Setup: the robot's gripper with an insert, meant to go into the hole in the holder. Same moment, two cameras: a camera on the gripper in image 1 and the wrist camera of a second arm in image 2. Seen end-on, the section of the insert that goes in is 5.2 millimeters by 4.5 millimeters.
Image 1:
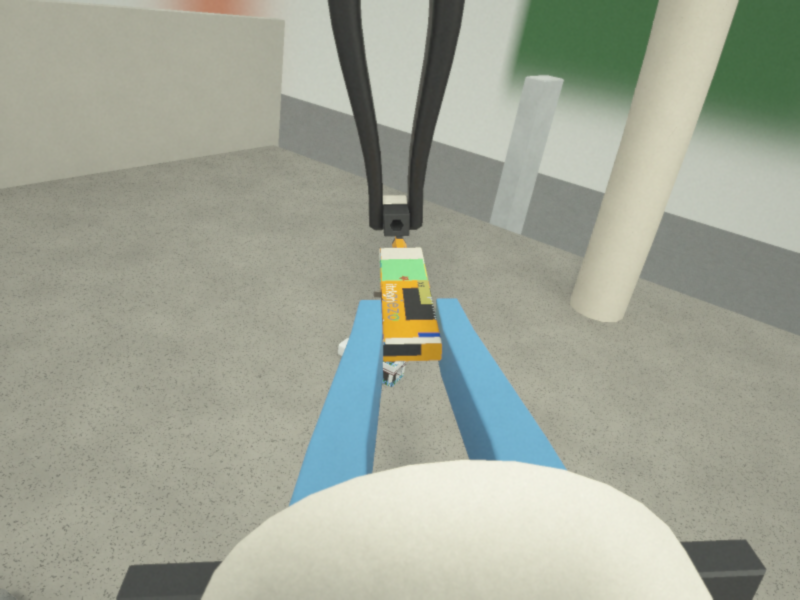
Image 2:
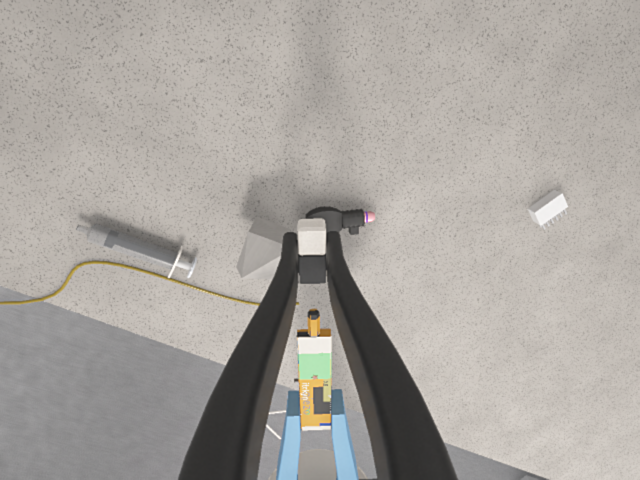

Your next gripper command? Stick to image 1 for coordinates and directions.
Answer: It's lined up and straight, so slide it straight in.
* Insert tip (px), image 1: (398, 242)
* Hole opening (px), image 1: (396, 225)
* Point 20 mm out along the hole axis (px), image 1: (399, 245)
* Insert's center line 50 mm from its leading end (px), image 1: (407, 309)
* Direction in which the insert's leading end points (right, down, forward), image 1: [-0.05, -0.48, 0.87]
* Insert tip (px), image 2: (313, 311)
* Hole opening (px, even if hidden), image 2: (312, 277)
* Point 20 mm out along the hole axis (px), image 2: (313, 317)
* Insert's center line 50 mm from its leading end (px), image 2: (315, 394)
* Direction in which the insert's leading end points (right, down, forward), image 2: [-0.01, -0.89, -0.46]
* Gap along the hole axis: 17 mm
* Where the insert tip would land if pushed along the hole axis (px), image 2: (312, 277)
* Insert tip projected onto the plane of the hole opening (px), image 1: (396, 225)
